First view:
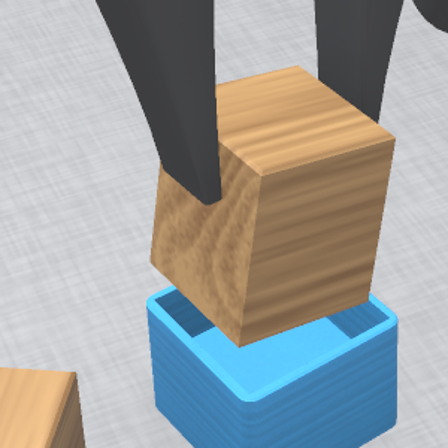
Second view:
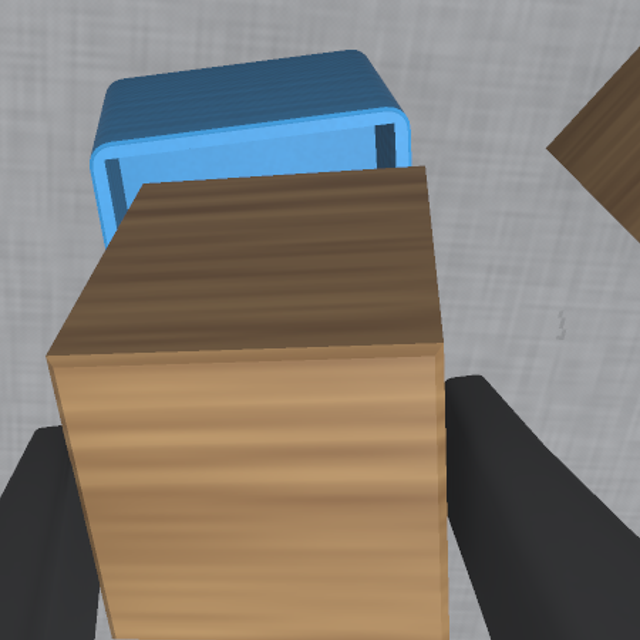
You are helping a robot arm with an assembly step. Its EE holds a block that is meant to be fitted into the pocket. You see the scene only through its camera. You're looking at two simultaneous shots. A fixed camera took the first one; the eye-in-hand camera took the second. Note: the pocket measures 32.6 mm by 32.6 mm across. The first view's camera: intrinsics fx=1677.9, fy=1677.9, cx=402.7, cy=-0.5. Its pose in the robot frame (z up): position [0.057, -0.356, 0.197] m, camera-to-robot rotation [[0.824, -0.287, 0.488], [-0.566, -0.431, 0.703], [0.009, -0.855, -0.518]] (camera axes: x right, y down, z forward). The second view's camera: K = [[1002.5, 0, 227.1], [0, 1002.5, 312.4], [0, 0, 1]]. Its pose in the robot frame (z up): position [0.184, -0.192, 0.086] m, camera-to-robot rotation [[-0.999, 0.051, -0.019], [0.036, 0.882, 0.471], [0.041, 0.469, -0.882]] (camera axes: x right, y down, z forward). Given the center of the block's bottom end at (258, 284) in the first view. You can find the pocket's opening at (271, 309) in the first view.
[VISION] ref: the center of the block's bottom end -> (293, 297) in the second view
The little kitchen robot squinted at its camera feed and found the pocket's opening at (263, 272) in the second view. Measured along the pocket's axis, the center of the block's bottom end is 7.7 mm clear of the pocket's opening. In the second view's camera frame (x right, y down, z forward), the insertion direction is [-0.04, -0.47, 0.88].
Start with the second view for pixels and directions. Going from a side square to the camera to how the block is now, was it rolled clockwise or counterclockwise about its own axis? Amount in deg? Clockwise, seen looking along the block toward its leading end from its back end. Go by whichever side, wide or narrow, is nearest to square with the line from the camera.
counterclockwise, 13°
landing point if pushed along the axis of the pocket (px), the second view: (287, 267)
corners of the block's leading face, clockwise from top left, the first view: (154, 266), (275, 228), (362, 303), (239, 348)
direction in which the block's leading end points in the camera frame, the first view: [-0.15, 0.90, 0.42]
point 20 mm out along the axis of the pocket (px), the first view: (267, 227)
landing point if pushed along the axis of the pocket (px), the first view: (259, 315)
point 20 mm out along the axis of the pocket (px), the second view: (278, 357)
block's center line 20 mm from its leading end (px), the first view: (270, 195)
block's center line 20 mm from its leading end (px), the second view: (277, 395)
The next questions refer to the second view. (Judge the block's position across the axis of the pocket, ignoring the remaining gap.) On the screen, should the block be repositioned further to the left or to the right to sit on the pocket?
It should be repositioned further to the left.
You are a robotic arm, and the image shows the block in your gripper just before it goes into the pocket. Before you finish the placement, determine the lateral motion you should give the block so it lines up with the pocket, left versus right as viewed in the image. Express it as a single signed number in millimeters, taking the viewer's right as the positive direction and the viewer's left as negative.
-2.8 mm
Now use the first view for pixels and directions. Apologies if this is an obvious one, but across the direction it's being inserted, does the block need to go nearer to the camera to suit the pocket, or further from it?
further
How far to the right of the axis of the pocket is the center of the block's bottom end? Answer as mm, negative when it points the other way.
-2.2
